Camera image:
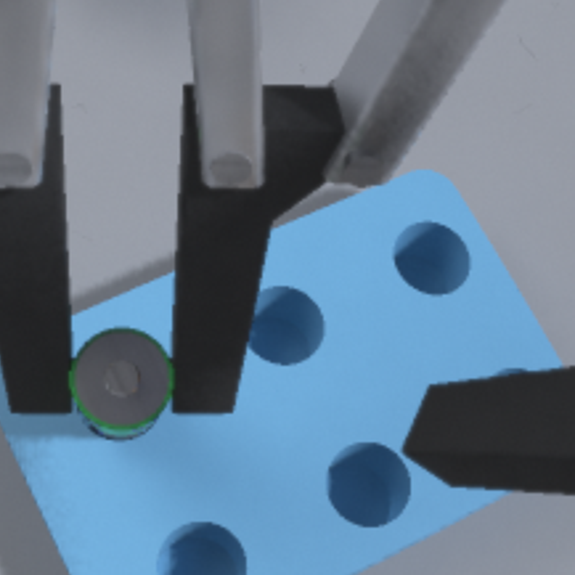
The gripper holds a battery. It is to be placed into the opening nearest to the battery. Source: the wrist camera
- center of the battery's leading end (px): (120, 399)
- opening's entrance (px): (119, 398)
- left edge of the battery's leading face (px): (81, 399)
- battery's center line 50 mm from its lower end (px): (122, 378)
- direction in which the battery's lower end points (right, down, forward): [0.00, 0.06, 1.00]
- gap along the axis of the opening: 1.7 mm
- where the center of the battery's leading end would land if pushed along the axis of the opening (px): (120, 402)
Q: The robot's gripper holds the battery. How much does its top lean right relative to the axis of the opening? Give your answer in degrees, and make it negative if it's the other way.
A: 0.2
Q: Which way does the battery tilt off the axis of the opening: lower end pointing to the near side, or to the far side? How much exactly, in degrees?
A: far side, 13.9 degrees
